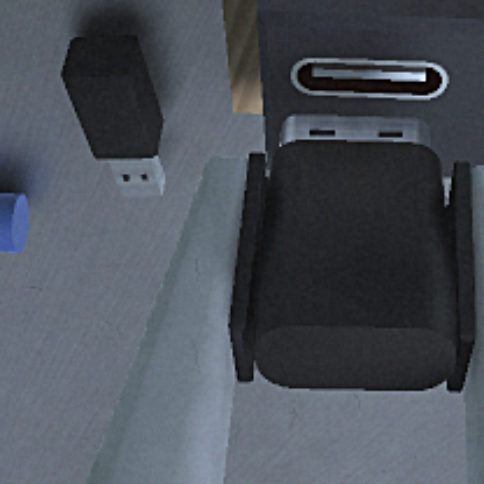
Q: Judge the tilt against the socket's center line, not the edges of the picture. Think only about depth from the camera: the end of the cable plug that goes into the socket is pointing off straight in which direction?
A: Away from the camera
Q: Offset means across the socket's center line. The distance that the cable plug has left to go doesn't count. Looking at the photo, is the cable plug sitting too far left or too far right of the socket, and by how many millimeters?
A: Too far left, 1.7 mm
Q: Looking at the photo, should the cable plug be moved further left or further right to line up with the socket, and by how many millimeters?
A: Further right, 1.7 mm
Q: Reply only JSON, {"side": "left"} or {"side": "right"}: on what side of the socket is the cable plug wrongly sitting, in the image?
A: {"side": "left"}
